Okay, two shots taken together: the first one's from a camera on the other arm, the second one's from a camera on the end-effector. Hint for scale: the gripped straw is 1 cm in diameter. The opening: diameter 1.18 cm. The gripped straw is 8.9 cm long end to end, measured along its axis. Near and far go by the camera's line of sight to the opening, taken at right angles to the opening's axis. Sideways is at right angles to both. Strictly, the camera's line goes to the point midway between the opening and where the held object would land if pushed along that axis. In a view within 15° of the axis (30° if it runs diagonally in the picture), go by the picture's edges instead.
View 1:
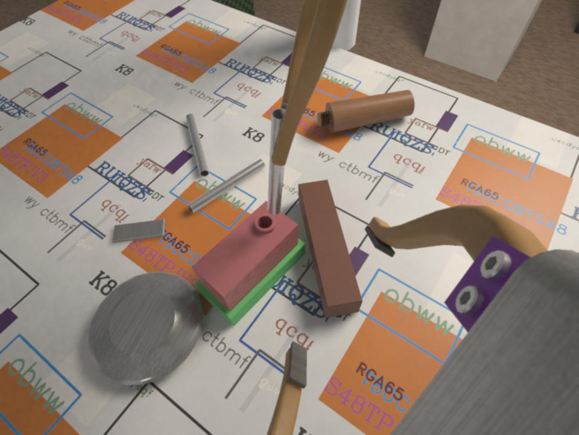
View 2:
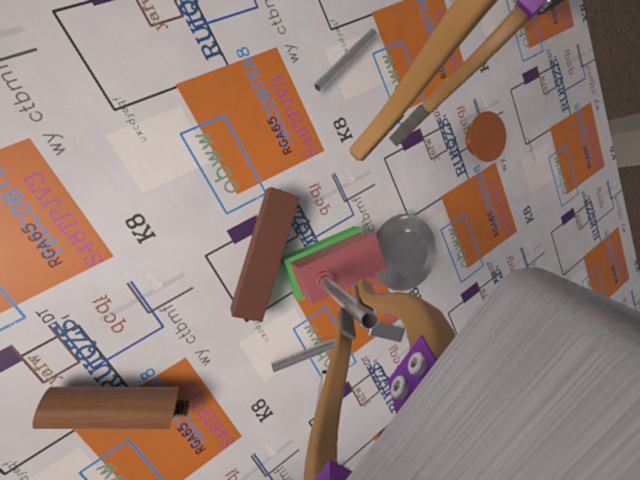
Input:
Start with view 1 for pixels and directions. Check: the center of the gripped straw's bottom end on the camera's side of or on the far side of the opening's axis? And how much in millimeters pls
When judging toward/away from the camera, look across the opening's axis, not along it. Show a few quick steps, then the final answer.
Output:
View 1: tip at [273, 209], opening at [264, 222]
View 2: tip at [325, 281], opening at [325, 281]
Let g be the gap along the axis, d the offset away from view 1's camera, and s the offset to the right in view 1
s ≈ 8.2 mm
In view 1 it looks 8.3 mm out along the axis: 0.53 g + 0.85 d - 0.02 s = 8.3
In view 2 it looks 0.4 mm across the axis (down is positive): 0.97 d + 0.23 s = 0.4
Solving: g = 18.4 mm, d = -1.5 mm
Final answer: Camera's side, 1.5 mm
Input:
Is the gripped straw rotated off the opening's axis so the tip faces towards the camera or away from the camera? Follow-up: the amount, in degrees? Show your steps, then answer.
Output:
Tip at [273, 209]
50 mm back along its center line: [277, 162]
If it were straight, that would be at [268, 165]
The difference has a component of 2.2 px away from the camera
At about 1.2 px/mm, that's 2.2 / 1.2 = 1.8 mm
Its rear end leans asin(1.8 / 50) = 2° that way, so its tip points towards the camera
Final answer: Towards, 2°
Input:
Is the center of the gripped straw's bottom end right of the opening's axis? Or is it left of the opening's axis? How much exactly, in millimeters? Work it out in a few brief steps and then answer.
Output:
Tip at [273, 209], opening at [264, 222]
Gap along the axis ≈ 18.4 mm
Pushed straight in, it lands at [275, 222]
Its miss has a component of 10.4 px right
Scale that way ≈ 1.26 px/mm
Offset = 10.4 / 1.26 = 8.3 mm
Final answer: Right, 8.3 mm
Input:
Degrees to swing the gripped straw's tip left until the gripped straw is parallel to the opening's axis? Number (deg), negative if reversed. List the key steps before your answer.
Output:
Tip at [273, 209]
50 mm back along its center line: [277, 162]
If it were straight, that would be at [268, 165]
The difference has a component of 8.6 px right
At about 1.56 px/mm, that's 8.6 / 1.56 = 5.5 mm
Its rear end leans asin(5.5 / 50) = 6° that way, so its tip points left
Final answer: -6
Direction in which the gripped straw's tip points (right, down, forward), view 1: [-0.08, 0.59, 0.81]
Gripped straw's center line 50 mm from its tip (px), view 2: [345, 299]
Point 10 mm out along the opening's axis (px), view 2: [330, 283]
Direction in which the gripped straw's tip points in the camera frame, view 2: [-0.24, -0.09, 0.97]
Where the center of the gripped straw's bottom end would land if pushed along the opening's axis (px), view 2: [318, 277]
